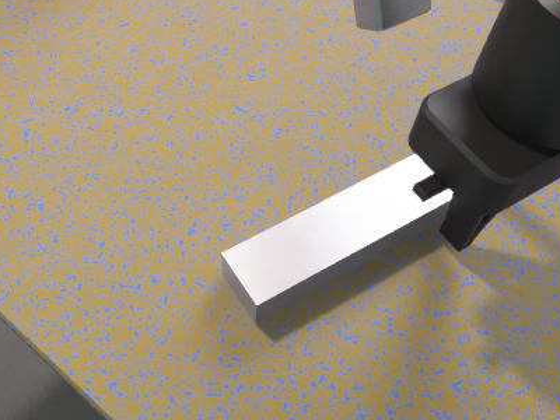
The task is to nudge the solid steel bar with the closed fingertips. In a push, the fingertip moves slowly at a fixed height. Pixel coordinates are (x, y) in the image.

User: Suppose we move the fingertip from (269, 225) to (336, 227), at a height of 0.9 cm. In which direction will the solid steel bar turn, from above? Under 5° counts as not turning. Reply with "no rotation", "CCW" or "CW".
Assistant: CCW
